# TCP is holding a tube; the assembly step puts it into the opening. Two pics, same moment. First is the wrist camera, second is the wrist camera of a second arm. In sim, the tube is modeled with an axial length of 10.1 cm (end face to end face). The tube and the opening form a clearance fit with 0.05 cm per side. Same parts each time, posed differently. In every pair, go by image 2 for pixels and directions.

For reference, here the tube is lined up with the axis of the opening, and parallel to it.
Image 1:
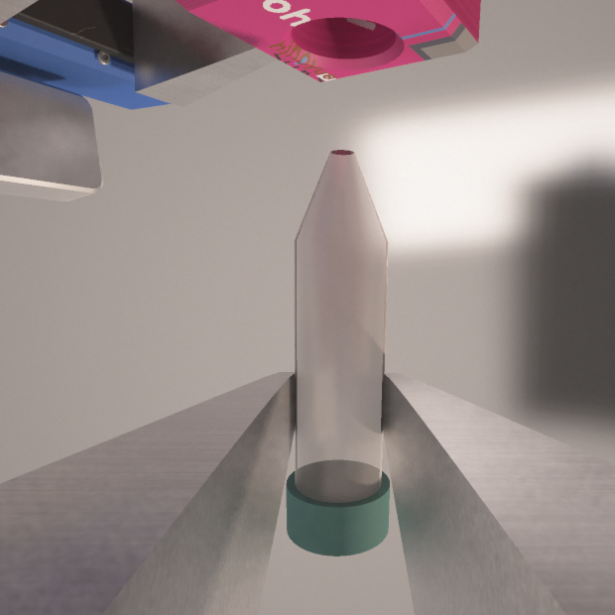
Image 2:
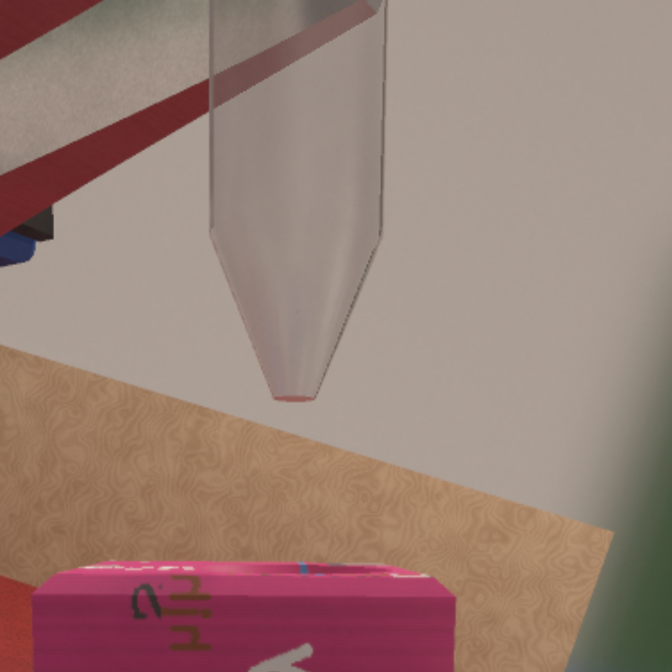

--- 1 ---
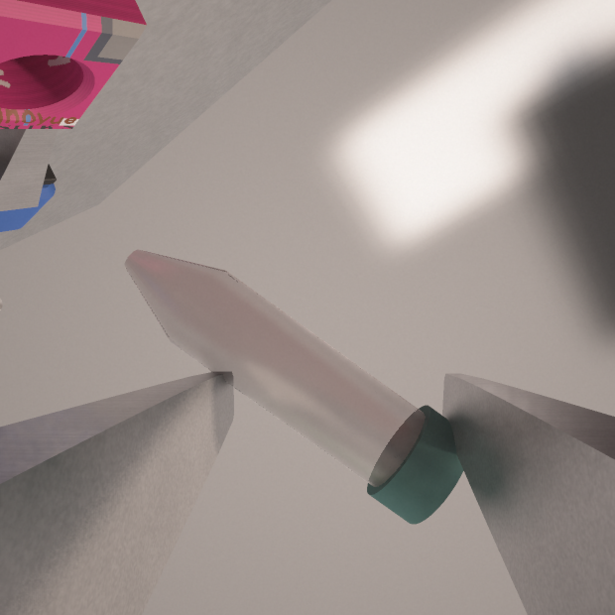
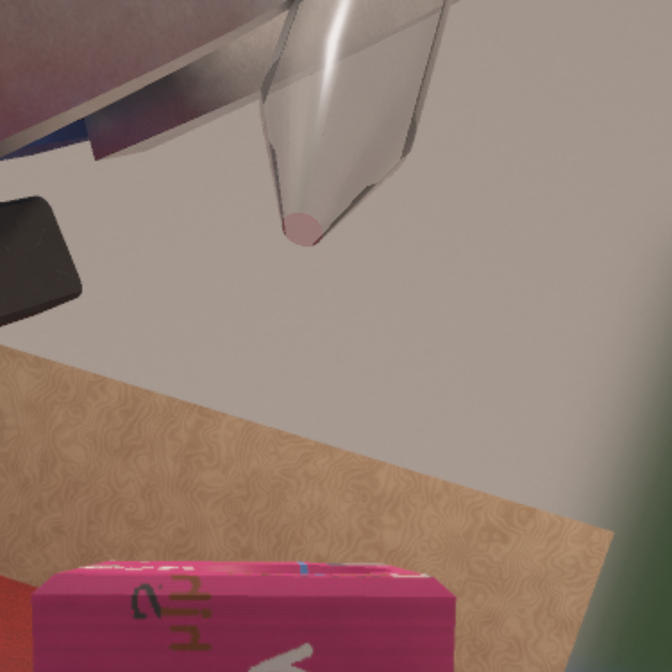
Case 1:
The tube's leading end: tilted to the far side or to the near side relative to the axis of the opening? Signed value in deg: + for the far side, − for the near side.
-27.3
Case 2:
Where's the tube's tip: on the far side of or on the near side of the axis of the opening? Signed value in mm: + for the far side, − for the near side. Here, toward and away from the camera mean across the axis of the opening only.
3.2
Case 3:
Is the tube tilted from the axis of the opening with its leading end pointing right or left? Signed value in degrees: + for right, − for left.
-13.3

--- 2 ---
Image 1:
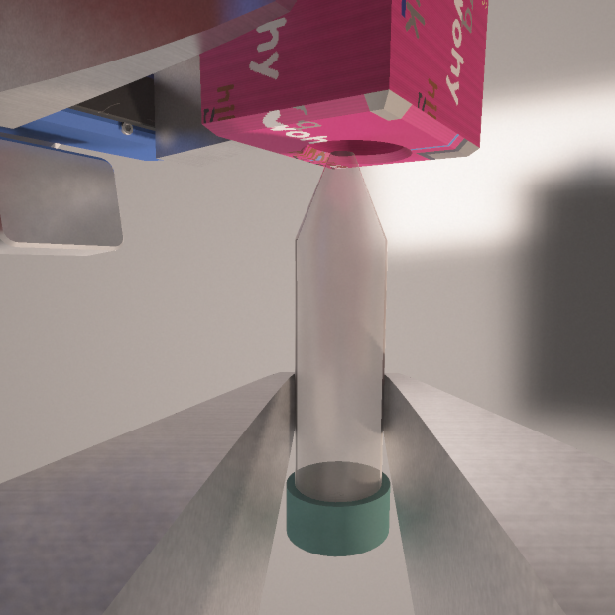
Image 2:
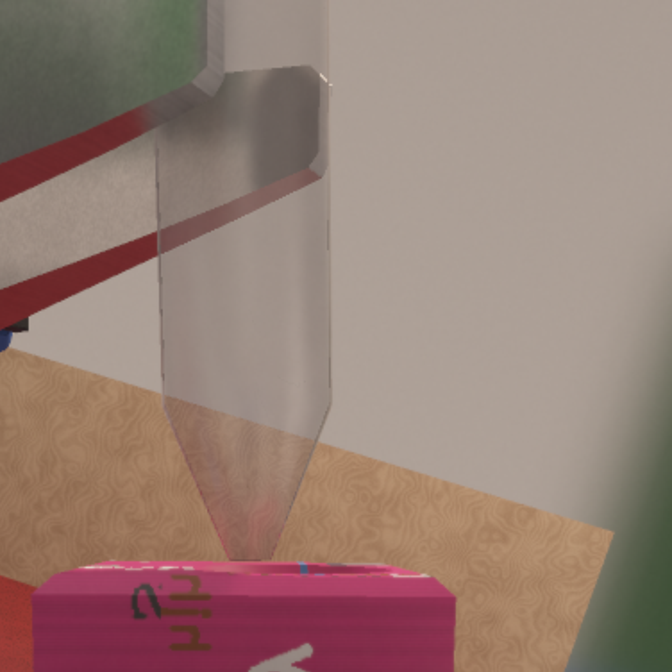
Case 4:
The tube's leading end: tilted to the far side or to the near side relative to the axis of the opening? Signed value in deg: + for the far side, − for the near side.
-0.8
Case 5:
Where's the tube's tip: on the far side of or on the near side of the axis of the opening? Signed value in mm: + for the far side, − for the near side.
-0.5
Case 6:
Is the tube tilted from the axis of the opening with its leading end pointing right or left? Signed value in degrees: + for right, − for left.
1.3

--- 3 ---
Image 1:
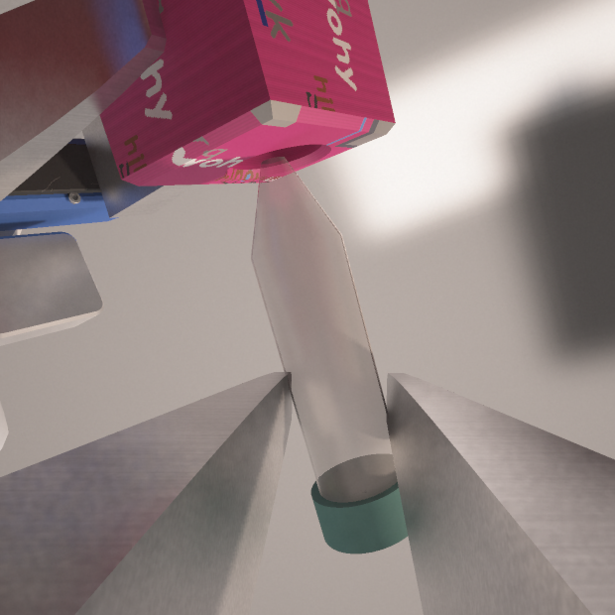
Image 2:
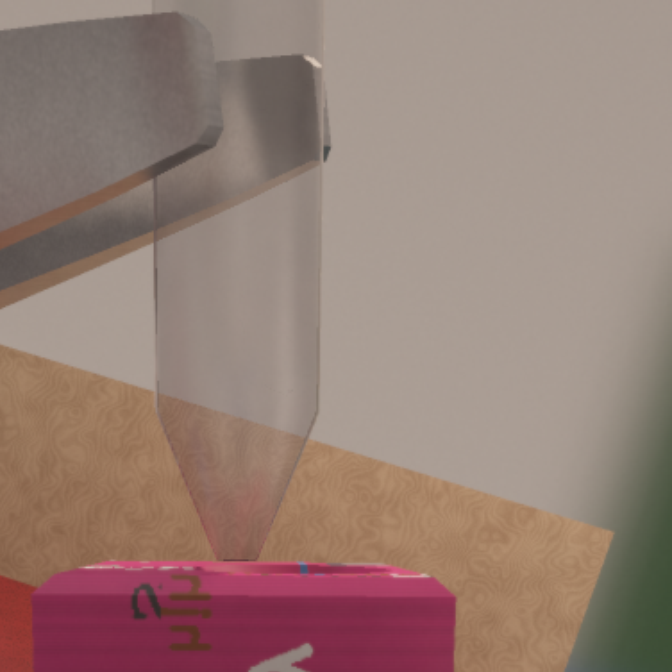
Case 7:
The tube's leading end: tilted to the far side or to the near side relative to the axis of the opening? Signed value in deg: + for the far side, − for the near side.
0.0
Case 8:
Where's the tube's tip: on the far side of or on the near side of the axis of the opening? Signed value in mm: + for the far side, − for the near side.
4.5
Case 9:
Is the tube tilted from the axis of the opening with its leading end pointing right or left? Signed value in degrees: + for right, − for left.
0.0

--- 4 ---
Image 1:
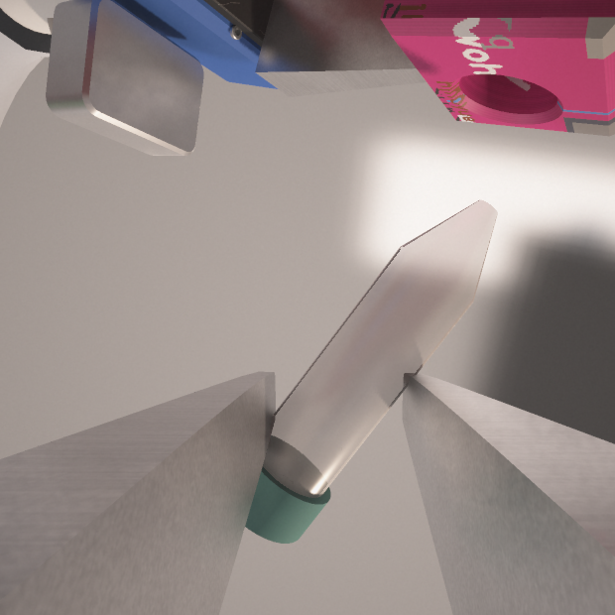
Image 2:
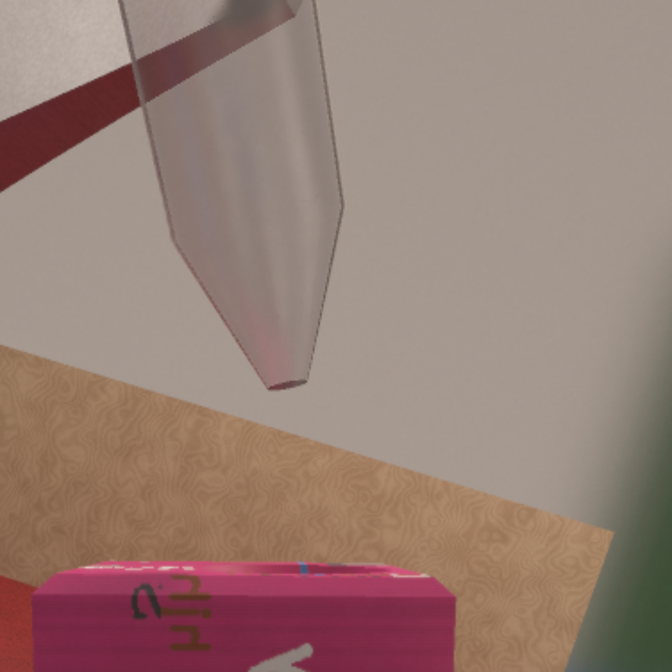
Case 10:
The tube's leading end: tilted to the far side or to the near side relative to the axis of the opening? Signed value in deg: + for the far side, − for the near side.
18.8
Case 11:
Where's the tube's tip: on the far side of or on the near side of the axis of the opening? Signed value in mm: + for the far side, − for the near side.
4.3
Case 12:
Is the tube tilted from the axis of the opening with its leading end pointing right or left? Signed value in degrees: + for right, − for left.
11.1

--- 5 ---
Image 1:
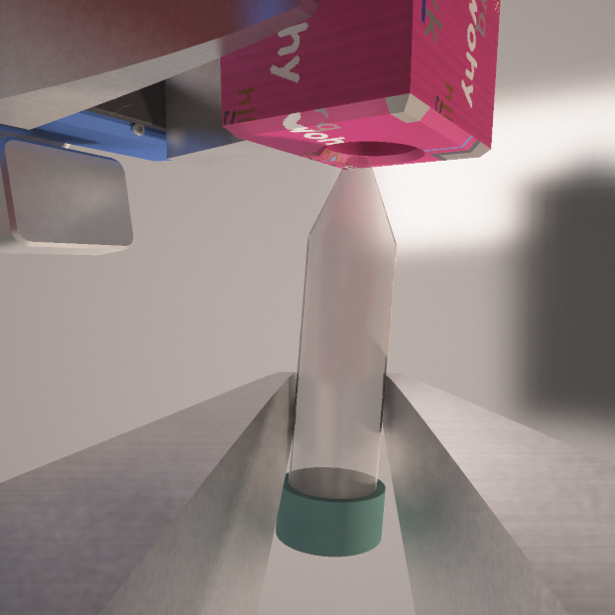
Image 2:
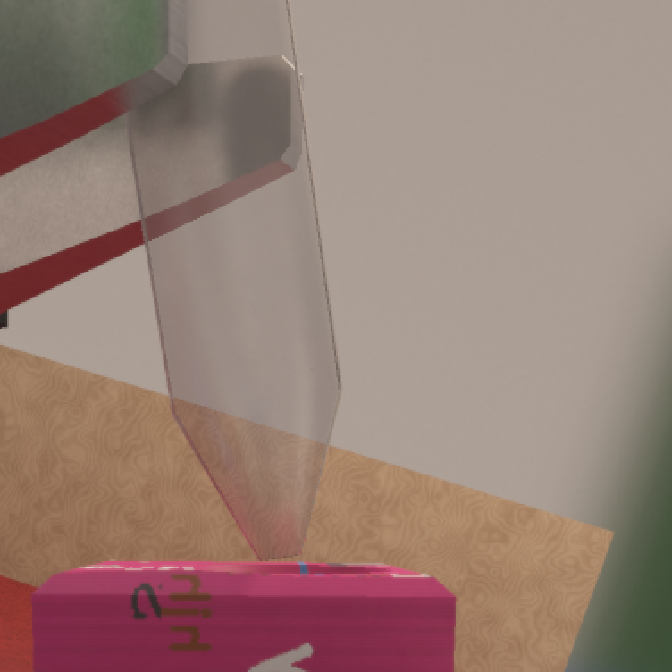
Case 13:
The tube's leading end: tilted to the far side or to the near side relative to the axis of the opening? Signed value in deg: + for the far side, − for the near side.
-0.8
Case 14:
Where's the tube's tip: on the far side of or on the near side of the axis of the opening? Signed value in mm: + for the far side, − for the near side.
-2.6
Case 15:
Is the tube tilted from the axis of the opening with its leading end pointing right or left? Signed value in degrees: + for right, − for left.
9.0
